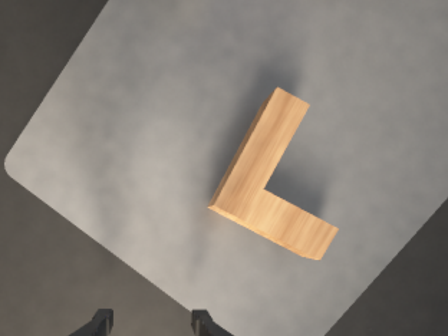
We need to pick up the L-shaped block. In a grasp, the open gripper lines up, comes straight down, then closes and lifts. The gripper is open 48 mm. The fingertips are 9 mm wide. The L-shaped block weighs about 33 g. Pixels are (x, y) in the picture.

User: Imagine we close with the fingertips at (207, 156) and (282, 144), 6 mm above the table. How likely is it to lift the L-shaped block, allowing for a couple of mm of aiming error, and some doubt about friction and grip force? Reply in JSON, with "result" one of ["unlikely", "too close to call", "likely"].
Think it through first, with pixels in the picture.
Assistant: Way in: a finger hits the L-shaped block at (295, 128).
Answer: {"result": "unlikely"}
